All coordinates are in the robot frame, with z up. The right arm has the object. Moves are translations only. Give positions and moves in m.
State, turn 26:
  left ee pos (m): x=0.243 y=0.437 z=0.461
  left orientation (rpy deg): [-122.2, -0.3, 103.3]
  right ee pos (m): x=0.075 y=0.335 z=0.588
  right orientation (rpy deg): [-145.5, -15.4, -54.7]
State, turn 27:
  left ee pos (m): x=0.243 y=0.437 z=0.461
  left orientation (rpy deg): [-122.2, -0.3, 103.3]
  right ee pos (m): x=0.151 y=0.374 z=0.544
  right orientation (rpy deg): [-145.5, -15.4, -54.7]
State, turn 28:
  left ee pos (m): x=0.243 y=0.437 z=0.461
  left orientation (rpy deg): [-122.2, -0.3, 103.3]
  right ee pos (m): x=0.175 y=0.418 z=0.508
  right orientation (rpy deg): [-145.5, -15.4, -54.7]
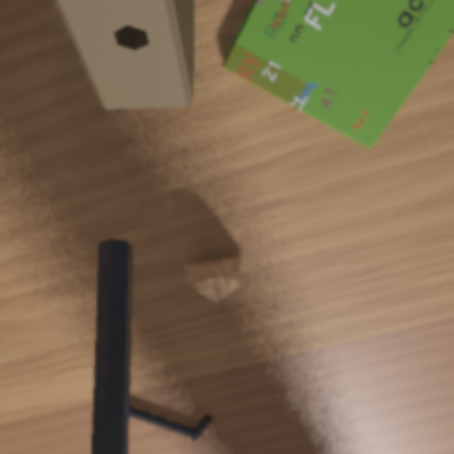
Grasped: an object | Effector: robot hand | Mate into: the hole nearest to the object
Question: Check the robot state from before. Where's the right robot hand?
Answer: x=0.175 y=0.418 z=0.508
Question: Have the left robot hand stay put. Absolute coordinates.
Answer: x=0.243 y=0.437 z=0.461
